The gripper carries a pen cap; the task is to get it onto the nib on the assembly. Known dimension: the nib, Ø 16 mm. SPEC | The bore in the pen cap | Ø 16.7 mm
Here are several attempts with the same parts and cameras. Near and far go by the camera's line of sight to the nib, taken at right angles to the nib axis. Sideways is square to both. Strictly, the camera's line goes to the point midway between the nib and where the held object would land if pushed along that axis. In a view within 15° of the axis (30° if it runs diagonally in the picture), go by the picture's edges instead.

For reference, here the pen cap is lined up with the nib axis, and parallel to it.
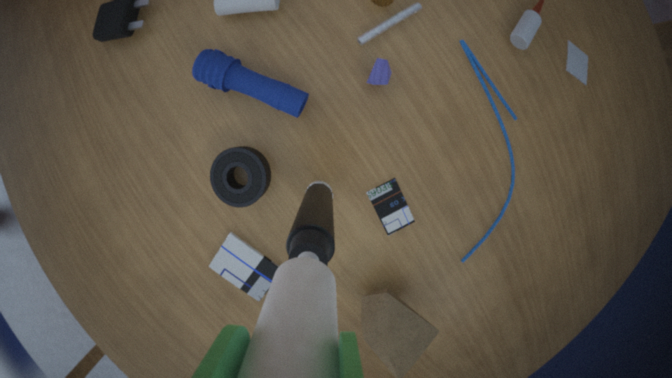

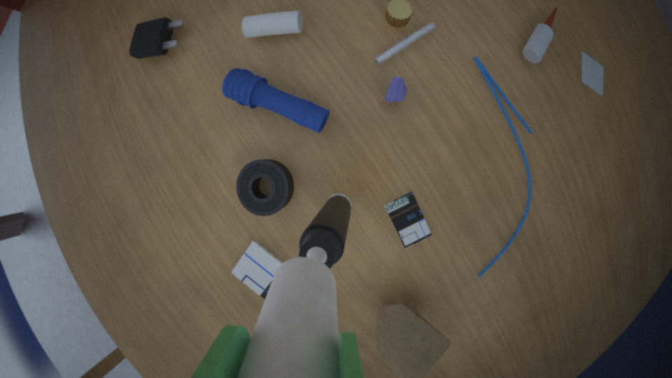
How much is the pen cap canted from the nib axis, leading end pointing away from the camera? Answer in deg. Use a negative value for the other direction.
-2

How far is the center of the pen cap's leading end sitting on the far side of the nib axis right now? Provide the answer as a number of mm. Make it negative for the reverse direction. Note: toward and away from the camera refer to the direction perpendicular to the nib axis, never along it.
0.0

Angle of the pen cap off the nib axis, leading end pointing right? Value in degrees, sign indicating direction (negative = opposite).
-8
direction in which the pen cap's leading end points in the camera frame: [-0.01, -0.18, 0.98]

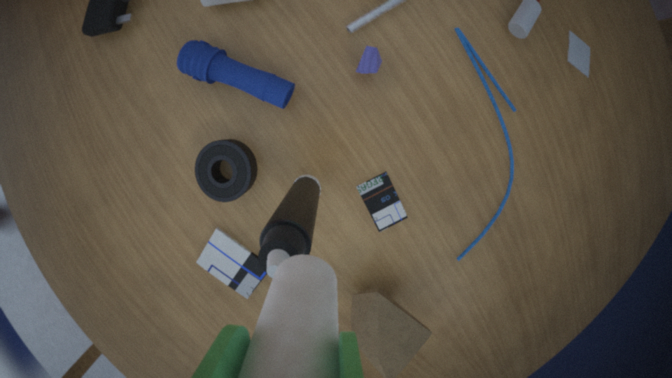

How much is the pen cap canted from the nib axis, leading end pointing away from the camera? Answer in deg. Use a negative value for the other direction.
-1

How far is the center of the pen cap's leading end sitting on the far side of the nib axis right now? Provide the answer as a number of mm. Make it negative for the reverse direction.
0.2

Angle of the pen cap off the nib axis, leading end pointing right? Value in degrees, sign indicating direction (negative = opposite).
0
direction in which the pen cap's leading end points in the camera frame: [0.00, -0.21, 0.98]

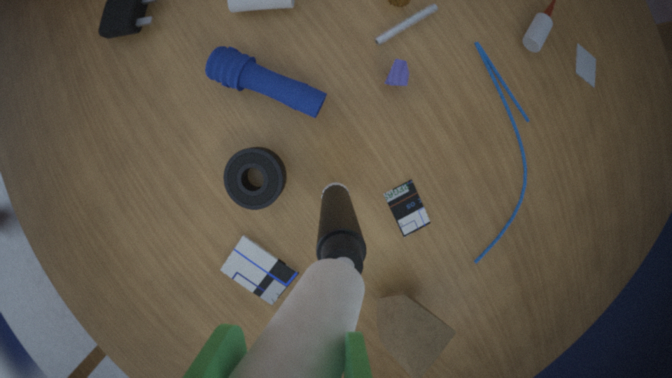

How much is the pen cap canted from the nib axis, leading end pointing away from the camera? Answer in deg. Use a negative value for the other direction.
1

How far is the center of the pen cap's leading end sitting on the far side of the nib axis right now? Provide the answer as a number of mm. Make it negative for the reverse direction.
-0.7

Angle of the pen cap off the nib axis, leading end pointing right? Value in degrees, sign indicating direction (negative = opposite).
14
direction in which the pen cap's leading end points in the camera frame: [0.23, -0.17, 0.96]
